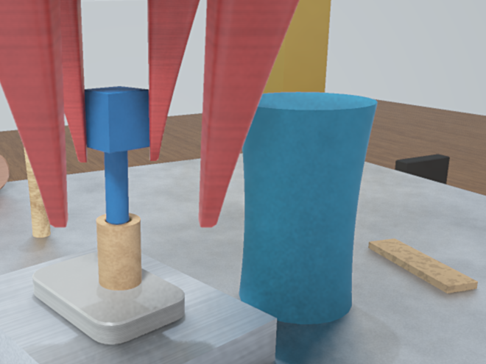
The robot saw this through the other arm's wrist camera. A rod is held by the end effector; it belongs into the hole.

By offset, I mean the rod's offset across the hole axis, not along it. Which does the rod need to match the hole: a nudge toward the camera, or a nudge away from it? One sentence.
It needs a nudge away from the camera.

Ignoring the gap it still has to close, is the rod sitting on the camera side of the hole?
Yes

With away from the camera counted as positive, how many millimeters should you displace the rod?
4.0 mm
